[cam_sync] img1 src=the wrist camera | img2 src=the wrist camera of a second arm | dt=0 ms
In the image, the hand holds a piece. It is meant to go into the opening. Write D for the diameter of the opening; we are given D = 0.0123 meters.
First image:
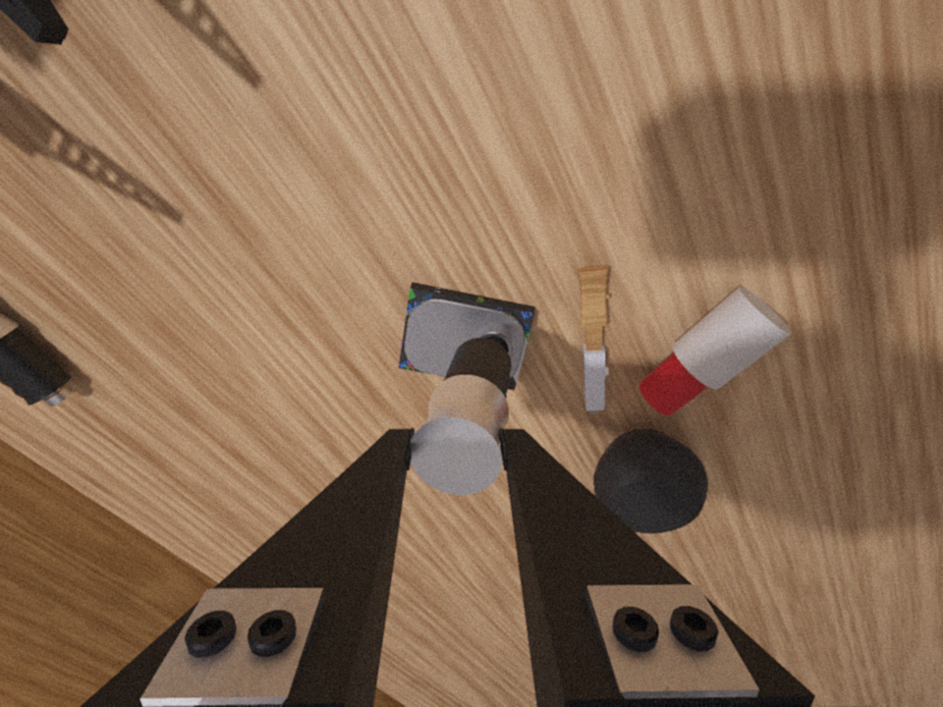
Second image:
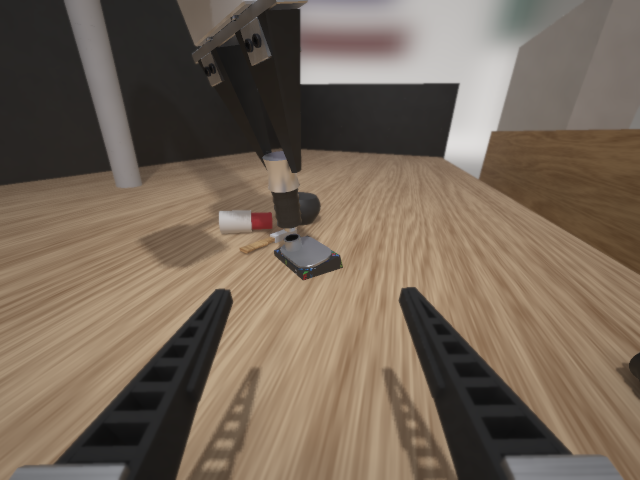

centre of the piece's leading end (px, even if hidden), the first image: (484, 357)
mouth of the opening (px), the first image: (493, 350)
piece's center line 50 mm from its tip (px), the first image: (462, 430)
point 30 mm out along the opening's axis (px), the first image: (492, 385)
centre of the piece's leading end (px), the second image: (290, 228)
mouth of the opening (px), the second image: (291, 237)
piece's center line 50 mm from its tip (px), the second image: (282, 172)
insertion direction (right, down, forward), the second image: [0.14, 0.86, 0.49]
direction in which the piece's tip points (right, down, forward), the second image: [0.07, 0.83, 0.55]
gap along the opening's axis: 10.8 mm
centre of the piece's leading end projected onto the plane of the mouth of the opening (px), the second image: (292, 239)
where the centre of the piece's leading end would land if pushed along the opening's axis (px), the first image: (484, 345)
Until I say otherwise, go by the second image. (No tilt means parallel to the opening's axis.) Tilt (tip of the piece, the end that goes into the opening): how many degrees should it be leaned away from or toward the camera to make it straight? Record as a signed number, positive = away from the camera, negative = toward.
-4.7°
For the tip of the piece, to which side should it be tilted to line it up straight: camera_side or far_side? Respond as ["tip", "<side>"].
["tip", "camera_side"]
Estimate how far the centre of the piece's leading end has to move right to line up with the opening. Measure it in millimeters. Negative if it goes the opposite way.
-0.4
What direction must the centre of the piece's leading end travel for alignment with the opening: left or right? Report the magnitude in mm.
left, 0.4 mm
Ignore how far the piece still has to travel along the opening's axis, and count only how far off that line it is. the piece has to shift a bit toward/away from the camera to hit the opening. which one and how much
away, 3.9 mm
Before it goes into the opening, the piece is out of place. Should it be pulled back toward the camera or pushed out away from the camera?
Pushed out
